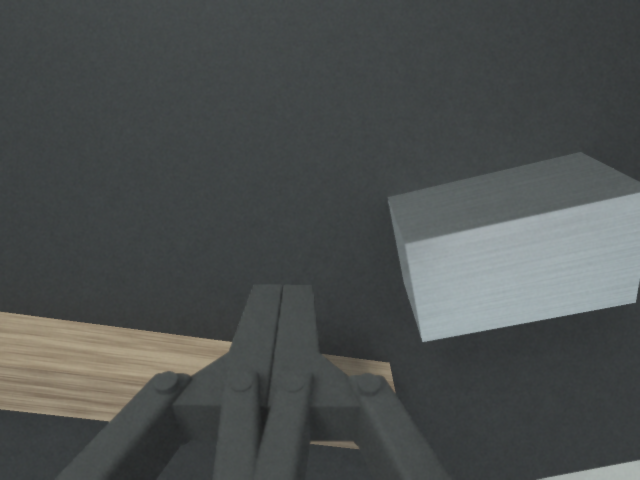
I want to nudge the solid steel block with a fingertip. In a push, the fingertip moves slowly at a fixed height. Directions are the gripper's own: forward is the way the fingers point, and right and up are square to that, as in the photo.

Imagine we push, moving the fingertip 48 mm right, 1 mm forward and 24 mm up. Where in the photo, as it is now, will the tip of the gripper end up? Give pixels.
(466, 228)

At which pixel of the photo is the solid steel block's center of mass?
(502, 246)

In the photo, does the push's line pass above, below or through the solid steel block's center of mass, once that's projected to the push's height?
Above it

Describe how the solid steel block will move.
It slides, and turns clockwise by about 20° (seen from above).

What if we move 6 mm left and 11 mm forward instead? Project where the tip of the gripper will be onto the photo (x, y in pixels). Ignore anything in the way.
(267, 277)

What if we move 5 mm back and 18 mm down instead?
(284, 357)
